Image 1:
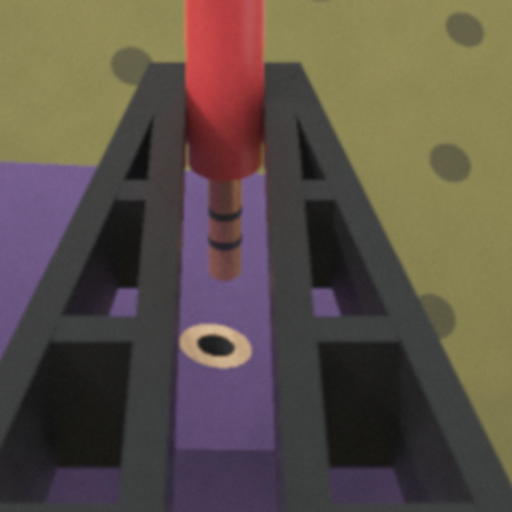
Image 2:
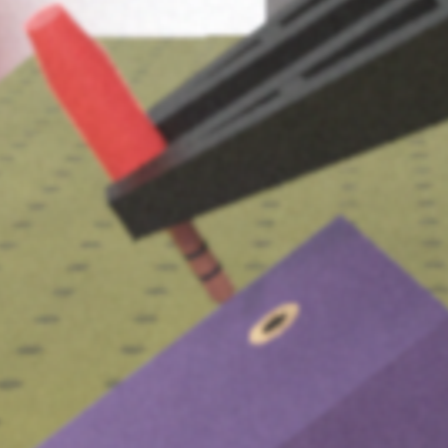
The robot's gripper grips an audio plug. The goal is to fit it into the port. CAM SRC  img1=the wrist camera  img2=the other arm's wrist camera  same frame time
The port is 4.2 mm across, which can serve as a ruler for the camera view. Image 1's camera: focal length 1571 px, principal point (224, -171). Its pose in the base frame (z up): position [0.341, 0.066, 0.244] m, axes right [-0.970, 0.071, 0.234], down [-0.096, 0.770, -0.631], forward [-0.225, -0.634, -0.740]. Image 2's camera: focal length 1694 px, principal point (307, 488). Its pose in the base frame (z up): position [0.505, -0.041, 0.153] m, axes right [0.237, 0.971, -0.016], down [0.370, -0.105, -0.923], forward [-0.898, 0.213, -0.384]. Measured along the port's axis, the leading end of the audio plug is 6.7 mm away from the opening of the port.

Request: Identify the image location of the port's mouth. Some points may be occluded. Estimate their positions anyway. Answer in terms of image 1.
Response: (215, 345)

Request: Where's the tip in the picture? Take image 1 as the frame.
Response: (224, 274)

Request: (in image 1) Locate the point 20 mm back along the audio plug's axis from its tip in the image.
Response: (224, 108)

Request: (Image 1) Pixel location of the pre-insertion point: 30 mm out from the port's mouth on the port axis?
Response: (261, 83)

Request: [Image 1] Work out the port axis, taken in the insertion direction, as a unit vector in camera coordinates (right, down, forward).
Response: [-0.15, 0.95, 0.26]

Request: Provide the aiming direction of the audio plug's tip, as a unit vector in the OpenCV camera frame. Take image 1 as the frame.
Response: [0.00, 0.93, 0.36]

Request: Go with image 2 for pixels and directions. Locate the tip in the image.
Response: (225, 296)

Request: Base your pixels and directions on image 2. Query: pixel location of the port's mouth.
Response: (274, 323)

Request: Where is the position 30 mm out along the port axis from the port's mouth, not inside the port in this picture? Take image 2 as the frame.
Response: (133, 138)

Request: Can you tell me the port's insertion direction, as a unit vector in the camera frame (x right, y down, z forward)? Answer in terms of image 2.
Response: [0.56, 0.71, 0.44]

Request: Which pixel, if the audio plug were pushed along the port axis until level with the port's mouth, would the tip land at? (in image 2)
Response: (255, 335)

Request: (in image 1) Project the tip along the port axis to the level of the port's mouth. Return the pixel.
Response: (215, 329)

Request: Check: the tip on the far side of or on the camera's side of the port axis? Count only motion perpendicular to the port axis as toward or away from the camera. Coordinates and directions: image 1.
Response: Far side

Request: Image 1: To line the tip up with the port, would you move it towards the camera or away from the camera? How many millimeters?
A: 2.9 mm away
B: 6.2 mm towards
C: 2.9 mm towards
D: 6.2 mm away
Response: C

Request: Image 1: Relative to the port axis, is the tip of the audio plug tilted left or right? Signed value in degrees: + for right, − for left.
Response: 8.2

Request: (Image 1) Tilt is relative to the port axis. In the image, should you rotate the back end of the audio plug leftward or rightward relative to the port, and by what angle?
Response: Rightward, 8.2°

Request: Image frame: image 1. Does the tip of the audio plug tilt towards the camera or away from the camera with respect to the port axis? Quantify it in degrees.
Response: 6.6° away

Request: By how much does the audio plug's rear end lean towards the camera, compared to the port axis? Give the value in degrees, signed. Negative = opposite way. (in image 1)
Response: 6.6
